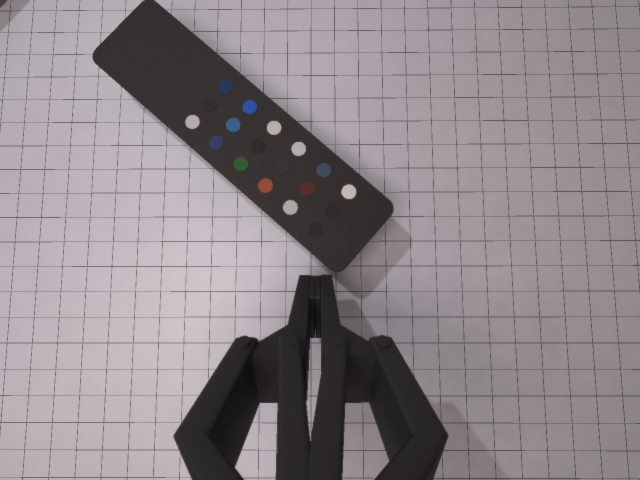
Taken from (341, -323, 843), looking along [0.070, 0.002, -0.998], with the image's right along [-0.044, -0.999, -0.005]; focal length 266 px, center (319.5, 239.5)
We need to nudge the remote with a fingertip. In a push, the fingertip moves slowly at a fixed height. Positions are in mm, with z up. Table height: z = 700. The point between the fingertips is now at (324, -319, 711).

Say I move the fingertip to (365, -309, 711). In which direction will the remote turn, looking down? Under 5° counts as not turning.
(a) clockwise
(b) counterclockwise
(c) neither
b

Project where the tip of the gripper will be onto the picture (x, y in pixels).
(292, 212)

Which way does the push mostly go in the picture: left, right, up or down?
up

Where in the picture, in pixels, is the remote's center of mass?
(244, 138)

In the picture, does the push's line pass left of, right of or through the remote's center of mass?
Right of it

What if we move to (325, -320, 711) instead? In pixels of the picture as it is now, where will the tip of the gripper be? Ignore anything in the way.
(317, 291)

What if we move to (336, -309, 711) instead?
(292, 271)

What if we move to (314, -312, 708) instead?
(301, 315)

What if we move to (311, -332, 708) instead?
(342, 319)
